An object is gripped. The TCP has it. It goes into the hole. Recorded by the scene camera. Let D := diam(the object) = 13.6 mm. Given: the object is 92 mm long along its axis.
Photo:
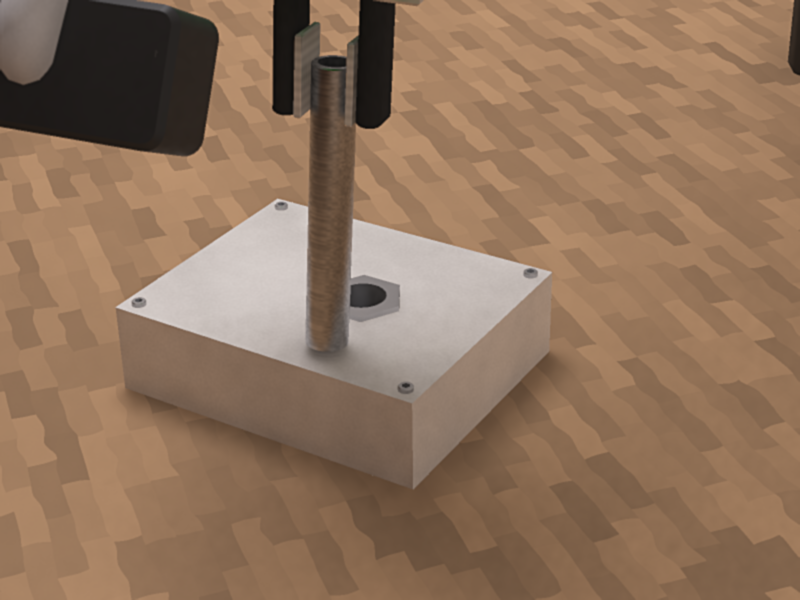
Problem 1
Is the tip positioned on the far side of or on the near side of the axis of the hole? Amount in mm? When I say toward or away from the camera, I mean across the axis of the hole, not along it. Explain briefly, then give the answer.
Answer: Tip at (326, 341), hole at (362, 295)
Gap along the axis ≈ 0.7 mm
Pushed straight in, it lands at (327, 343)
Its miss has a component of 46.4 px to the near side
Scale that way ≈ 1.57 px/mm
Offset = 46.4 / 1.57 = 29.6 mm
So: 29.6 mm to the near side

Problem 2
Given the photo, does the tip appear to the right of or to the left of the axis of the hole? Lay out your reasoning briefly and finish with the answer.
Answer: Tip at (326, 341), hole at (362, 295)
Gap along the axis ≈ 0.7 mm
Pushed straight in, it lands at (327, 343)
Its miss has a component of 36.9 px left
Scale that way ≈ 3.09 px/mm
Offset = 36.9 / 3.09 = 11.9 mm
So: left

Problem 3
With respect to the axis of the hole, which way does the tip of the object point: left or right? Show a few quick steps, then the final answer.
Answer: Tip at (326, 341)
50 mm back along its center line: (331, 194)
If it were straight, that would be at (320, 198)
The difference has a component of 10.4 px right
At about 3.34 px/mm, that's 10.4 / 3.34 = 3.1 mm
Its tail end leans asin(3.1 / 50) = 4° that way, so its tip points left
So: left

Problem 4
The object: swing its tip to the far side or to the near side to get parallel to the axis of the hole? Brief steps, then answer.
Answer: If it were straight, the object would be seen about 59° from end-on
It's seen about 62° from end-on
Its tail end leans 62 - 59 = 3° to the far side, so its tip points to the near side
So: far side
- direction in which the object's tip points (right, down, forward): [-0.05, 0.89, 0.45]
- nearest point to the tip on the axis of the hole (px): (362, 293)
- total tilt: 5°
